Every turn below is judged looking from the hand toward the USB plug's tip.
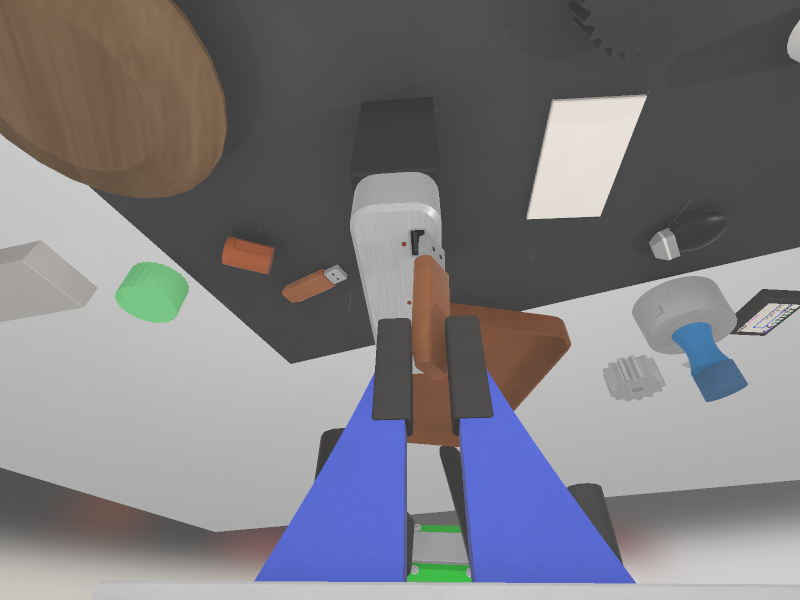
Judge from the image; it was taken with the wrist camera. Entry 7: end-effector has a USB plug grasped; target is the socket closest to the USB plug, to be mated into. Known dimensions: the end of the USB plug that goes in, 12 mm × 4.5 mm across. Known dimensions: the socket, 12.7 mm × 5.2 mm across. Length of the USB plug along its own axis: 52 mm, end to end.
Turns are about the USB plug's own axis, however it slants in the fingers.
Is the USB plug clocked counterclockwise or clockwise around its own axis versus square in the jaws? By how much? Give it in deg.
counterclockwise, 30°
